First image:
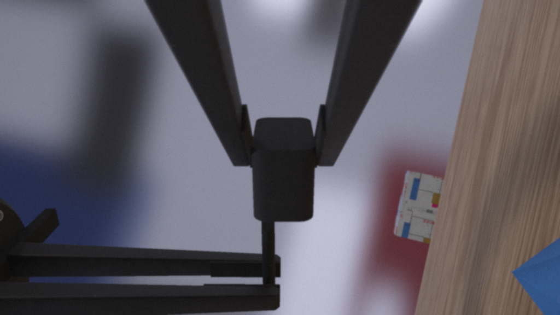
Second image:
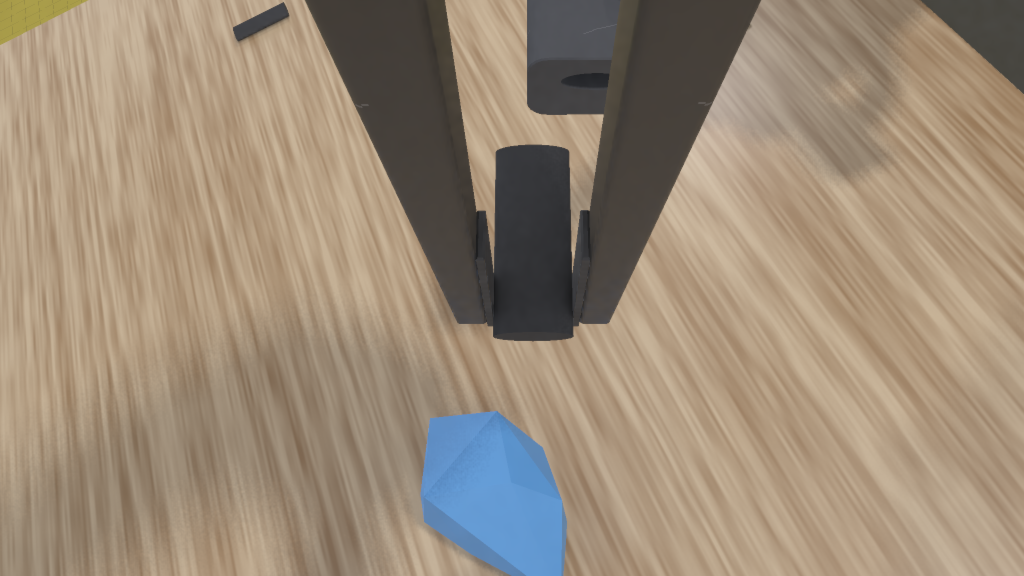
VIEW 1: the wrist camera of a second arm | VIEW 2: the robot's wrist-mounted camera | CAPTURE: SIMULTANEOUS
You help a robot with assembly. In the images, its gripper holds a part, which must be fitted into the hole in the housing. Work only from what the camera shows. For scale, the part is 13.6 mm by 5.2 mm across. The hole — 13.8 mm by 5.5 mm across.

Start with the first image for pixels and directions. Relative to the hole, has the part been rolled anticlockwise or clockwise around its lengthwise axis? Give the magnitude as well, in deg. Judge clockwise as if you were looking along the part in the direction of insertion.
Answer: anticlockwise, 1°
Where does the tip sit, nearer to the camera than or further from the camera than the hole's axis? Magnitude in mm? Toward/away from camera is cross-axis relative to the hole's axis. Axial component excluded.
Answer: further, 12.7 mm
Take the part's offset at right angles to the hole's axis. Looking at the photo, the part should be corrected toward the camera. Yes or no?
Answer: Yes
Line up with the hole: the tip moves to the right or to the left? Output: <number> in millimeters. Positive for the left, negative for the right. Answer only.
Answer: -3.2
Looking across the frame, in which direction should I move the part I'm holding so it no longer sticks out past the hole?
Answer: To the right.
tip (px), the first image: (268, 221)
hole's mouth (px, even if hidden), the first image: (276, 195)
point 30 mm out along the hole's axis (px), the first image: (277, 266)
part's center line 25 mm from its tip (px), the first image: (268, 273)
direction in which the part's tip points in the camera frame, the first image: [0.00, -0.92, -0.39]
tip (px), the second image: (532, 152)
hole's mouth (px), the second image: (595, 81)
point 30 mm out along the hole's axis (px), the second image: (601, 219)
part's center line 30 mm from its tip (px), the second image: (533, 305)
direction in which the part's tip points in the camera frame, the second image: [0.00, -0.94, 0.35]
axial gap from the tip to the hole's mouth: 18.0 mm
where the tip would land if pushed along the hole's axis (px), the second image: (532, 70)
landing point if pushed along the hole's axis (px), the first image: (267, 179)
